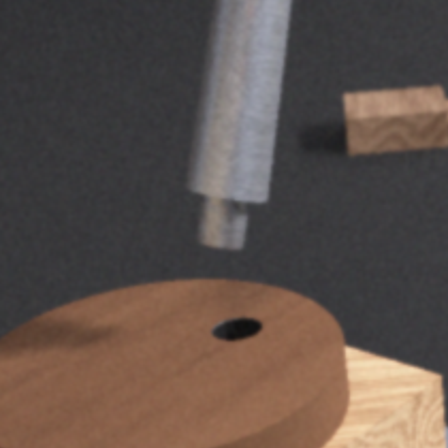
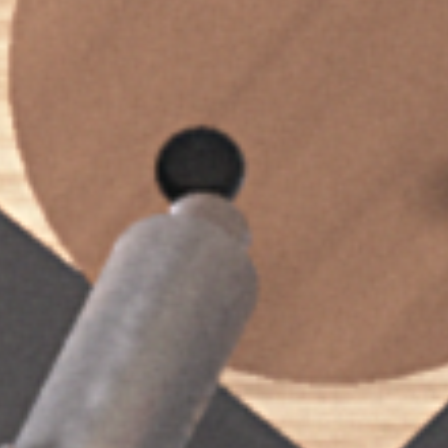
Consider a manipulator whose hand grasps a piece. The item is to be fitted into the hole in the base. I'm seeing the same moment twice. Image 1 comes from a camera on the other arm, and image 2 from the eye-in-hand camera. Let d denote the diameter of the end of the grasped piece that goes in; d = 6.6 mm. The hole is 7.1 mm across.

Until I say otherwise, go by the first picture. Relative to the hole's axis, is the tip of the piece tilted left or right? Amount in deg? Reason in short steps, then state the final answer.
Tip at (219, 244)
30 mm back along its center line: (249, 23)
If it were straight, that would be at (184, 27)
The difference has a component of 65.9 px right
At about 7.7 px/mm, that's 65.9 / 7.7 = 8.6 mm
Its rear end leans asin(8.6 / 30) = 17° that way, so its tip points left
Final answer: 17° left

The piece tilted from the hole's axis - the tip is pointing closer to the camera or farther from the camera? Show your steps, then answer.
If it were straight, the piece would be seen about 68° from end-on
It's seen about 81° from end-on
Its rear end leans 81 - 68 = 13° farther from the camera, so its tip points closer to the camera
Final answer: closer

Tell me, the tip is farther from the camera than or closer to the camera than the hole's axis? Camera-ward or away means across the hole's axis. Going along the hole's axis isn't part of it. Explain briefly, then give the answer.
The first picture: tip at (219, 244), hole at (237, 328)
The second picture: tip at (209, 229), hole at (200, 170)
Let g be the gap along the axis, d the offset away from the first picture's camera, and s the offset to the right in the first picture
s ≈ -0.7 mm
In the first picture it looks 12.0 mm out along the axis: 0.9 g + 0.44 d = 12.0
In the second picture it looks 4.5 mm out along the axis: 0.27 g + 0.95 d + 0.14 s = 4.5
Solving: g = 12.7 mm, d = 1.2 mm
Final answer: farther
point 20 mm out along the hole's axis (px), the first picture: (216, 198)
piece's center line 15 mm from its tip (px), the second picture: (154, 338)
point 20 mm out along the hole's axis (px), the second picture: (198, 244)
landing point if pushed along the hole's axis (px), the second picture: (210, 182)
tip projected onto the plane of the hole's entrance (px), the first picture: (232, 326)
